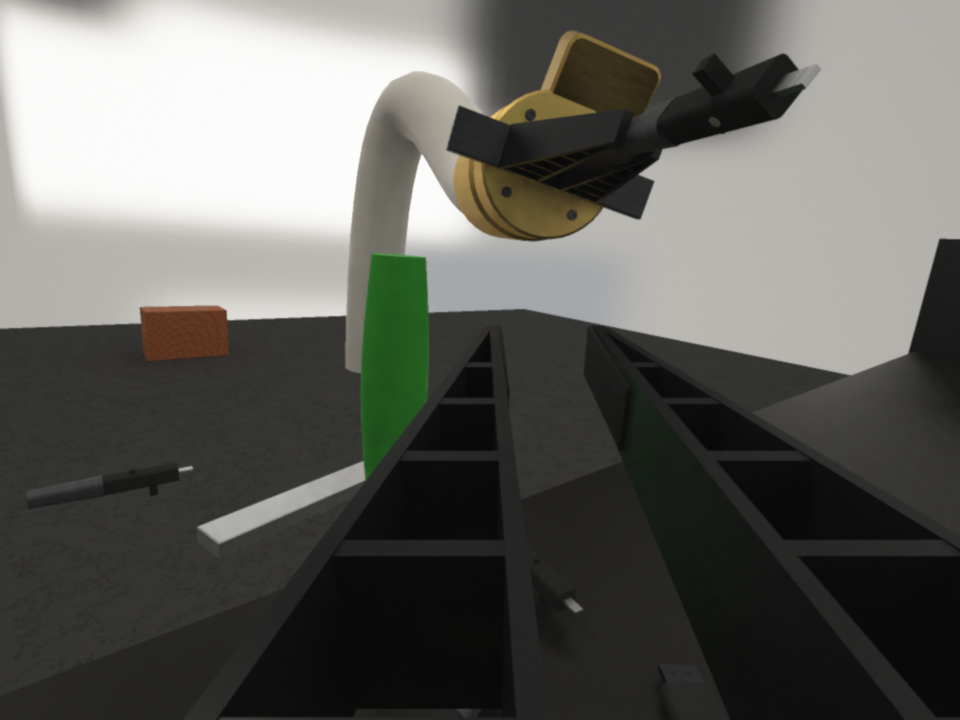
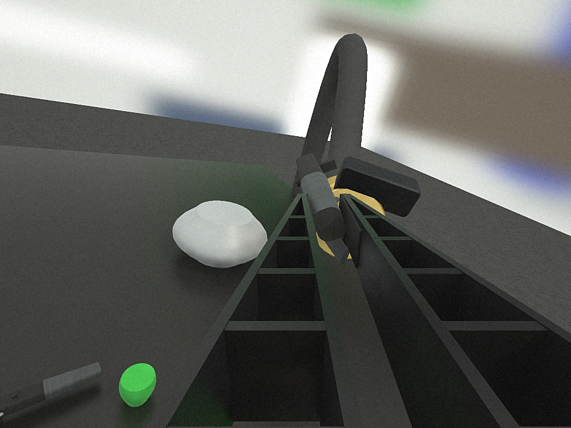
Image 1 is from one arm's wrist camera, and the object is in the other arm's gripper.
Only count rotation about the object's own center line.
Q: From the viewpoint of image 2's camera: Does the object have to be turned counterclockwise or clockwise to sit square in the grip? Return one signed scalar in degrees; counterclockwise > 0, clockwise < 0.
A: -20
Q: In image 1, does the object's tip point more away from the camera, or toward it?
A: Toward
